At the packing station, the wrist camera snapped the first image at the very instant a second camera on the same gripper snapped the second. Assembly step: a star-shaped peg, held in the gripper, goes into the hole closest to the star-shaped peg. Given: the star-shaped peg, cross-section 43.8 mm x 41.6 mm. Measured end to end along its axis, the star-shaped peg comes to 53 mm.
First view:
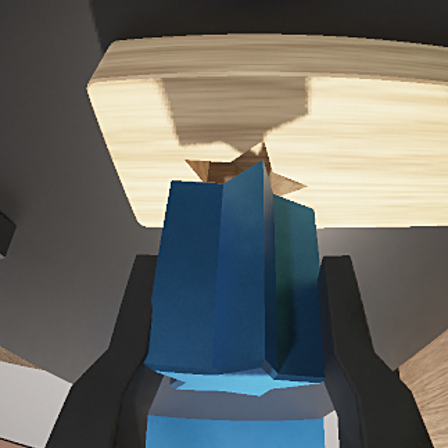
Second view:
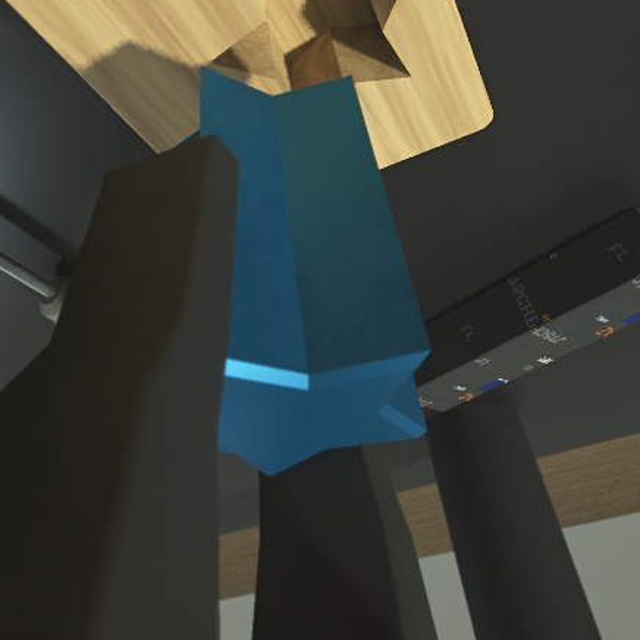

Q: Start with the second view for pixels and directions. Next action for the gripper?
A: Shift the star-shaped peg 15.1 mm to the right and 5.2 mm nearer to the camera. Then push it straight in.
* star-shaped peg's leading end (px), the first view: (239, 206)
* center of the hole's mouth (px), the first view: (242, 186)
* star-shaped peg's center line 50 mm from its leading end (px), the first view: (233, 370)
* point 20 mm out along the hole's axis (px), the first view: (241, 231)
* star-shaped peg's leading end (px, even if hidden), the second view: (262, 139)
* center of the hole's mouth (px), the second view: (320, 42)
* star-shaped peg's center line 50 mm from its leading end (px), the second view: (288, 399)
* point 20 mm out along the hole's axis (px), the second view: (335, 103)
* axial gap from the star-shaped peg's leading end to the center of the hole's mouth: 21.2 mm
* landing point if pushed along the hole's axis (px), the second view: (255, 72)
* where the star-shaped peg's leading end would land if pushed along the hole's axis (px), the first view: (241, 156)
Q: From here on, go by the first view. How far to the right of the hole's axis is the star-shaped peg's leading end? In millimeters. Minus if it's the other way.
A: -1.0
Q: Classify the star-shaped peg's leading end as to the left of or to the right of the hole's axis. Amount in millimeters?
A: left, 1.0 mm
